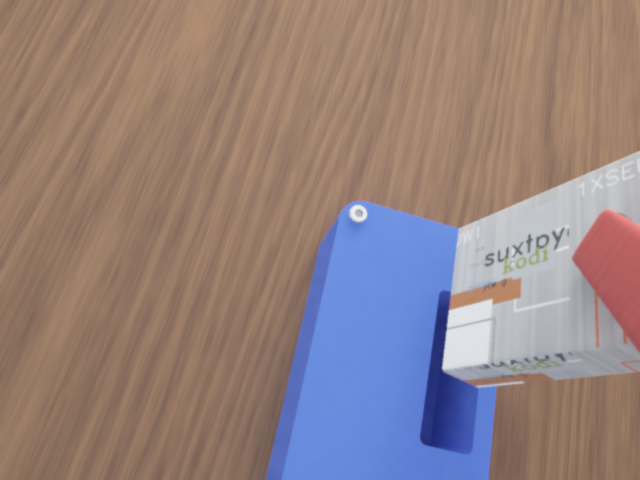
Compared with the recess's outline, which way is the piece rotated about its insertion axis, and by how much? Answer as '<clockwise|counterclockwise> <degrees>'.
clockwise 4
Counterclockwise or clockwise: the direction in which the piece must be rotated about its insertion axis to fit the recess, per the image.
counterclockwise
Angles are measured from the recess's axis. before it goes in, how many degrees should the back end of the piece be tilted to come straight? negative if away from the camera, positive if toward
+20°
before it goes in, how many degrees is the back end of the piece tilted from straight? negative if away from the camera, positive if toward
-20°
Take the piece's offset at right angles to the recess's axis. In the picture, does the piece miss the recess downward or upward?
It misses upward in the picture.
